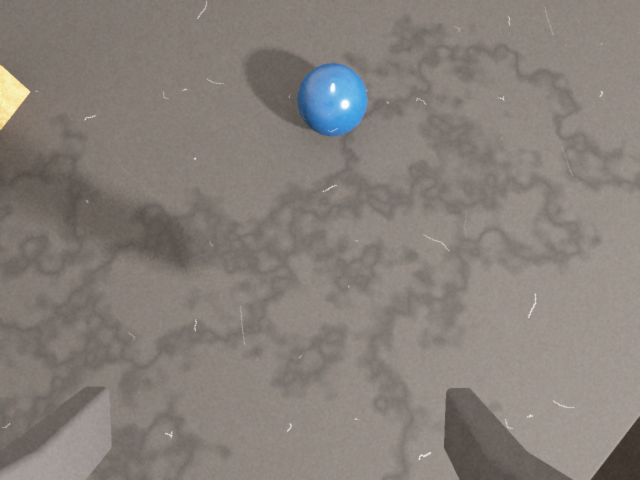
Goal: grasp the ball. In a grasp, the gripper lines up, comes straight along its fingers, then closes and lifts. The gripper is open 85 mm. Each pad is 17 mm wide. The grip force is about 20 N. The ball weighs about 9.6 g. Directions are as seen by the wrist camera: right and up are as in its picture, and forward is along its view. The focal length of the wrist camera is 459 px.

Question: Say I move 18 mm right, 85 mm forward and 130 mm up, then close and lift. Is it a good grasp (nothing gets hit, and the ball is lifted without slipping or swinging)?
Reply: No

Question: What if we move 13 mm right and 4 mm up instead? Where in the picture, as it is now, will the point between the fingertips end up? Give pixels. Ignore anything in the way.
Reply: (328, 406)

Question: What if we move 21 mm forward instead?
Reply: (284, 391)

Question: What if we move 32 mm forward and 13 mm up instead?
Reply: (287, 340)
